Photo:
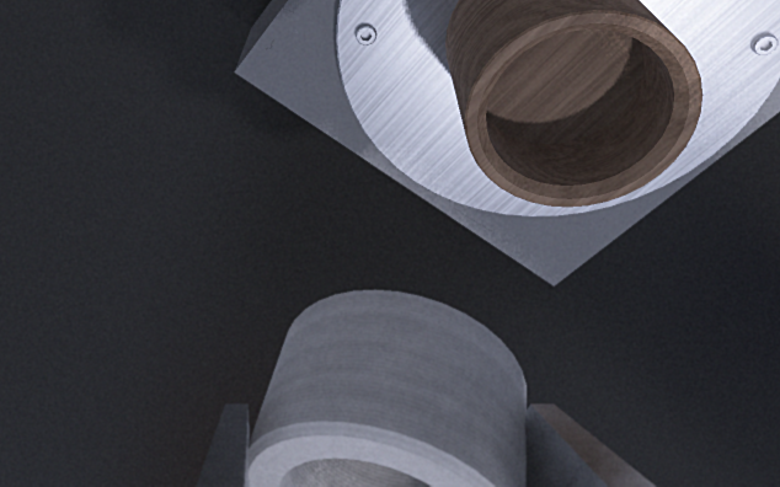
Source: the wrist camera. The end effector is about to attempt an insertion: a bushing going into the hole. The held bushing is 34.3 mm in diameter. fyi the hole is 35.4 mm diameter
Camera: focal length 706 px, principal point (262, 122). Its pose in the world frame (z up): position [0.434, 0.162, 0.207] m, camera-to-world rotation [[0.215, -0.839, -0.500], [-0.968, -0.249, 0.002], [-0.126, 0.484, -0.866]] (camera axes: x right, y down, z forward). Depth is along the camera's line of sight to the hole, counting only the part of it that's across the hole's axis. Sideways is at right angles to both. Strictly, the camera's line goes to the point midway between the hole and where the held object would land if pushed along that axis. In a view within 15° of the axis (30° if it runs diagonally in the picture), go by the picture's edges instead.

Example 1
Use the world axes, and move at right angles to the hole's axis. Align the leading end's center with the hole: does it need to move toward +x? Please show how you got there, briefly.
Move to the right ≈ 39.0 mm, along [0.55, -0.83, 0.00]
Move further from the camera ≈ -0.1 mm, along [-0.83, -0.55, 0.00]
x: 39.0 × 0.55 + -0.1 × -0.83 = 21.5 mm
Answer: yes
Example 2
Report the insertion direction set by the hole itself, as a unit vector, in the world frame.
[0.00, 0.00, -1.00]
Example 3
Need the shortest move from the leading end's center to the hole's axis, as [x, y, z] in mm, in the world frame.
[21.7, -32.4, 0.0]
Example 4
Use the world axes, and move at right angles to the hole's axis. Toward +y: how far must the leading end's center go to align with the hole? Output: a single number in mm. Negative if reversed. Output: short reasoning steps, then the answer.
Move to the right ≈ 39.0 mm, along [0.55, -0.83, 0.00]
Move further from the camera ≈ -0.1 mm, along [-0.83, -0.55, 0.00]
y: 39.0 × -0.83 + -0.1 × -0.55 = -32.3 mm
Answer: -32.3
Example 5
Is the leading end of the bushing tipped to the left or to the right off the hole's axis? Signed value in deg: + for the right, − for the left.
11
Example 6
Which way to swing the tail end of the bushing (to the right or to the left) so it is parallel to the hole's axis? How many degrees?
right, 11°
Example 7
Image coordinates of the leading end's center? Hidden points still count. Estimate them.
(399, 376)
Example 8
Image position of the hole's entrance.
(580, 117)
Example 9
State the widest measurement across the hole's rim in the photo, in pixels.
193 px
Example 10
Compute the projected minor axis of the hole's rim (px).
152 px
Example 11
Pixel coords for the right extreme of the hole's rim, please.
(677, 93)
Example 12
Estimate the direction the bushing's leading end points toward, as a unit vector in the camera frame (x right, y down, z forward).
[0.30, -0.54, 0.79]
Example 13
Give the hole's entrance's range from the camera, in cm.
15.3 cm
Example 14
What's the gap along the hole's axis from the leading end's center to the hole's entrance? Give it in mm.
56.9 mm
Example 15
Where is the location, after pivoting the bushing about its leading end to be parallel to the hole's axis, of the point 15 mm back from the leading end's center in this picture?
(404, 472)
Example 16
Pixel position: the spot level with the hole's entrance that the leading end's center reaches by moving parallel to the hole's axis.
(388, 164)
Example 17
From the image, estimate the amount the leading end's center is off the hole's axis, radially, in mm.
39.0 mm
